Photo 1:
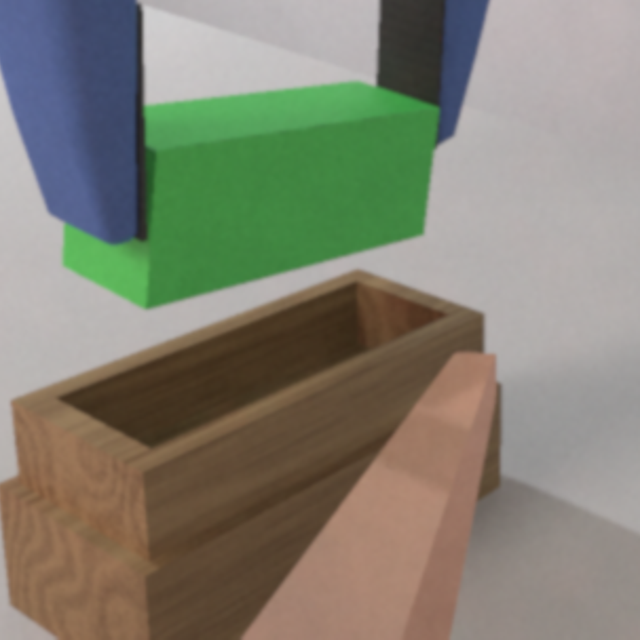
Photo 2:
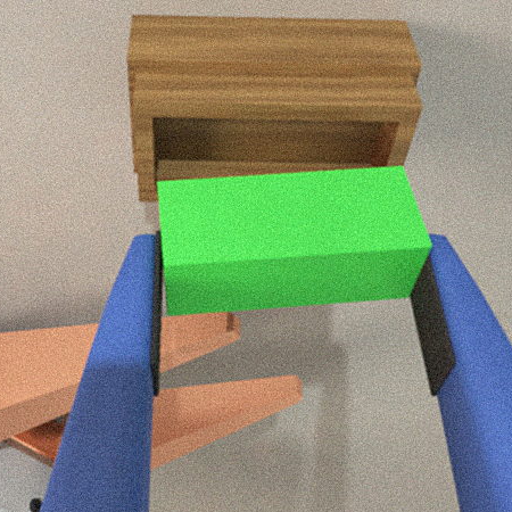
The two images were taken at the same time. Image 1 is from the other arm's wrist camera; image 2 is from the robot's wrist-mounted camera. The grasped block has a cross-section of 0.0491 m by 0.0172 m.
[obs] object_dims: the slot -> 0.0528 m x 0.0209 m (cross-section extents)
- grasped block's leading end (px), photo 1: x=259, y=250
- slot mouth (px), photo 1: x=268, y=352
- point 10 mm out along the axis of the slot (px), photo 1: x=266, y=288
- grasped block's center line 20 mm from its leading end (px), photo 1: x=271, y=114
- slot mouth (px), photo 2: x=271, y=157
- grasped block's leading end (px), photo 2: x=277, y=202
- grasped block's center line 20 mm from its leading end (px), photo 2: x=293, y=280
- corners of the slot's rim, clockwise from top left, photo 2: x=152, y=117, x=400, y=121, x=378, y=193, x=154, y=190
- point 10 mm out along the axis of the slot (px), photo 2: x=274, y=187
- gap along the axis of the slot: 15.6 mm
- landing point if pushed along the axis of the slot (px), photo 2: x=271, y=153
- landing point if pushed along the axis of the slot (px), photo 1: x=263, y=350

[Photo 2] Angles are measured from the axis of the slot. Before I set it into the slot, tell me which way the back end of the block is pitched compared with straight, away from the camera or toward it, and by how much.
Away from the camera by 5°

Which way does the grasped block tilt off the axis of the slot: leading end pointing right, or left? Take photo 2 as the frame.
left

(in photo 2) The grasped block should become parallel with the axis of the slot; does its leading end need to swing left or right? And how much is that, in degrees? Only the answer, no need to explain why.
right, 4°

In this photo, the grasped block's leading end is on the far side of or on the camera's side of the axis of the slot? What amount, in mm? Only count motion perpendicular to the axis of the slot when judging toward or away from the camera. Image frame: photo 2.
camera's side, 1.1 mm

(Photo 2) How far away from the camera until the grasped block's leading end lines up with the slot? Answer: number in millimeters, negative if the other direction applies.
1.1

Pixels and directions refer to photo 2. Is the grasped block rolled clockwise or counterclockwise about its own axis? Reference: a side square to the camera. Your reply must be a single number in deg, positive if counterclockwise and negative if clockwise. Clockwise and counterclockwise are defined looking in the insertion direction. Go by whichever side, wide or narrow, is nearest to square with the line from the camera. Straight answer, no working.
-13

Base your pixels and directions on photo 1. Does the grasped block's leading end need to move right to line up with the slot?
yes

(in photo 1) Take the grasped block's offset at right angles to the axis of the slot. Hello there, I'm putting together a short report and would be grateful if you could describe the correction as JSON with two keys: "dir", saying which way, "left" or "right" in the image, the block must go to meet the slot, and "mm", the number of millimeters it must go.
{"dir": "right", "mm": 0.7}
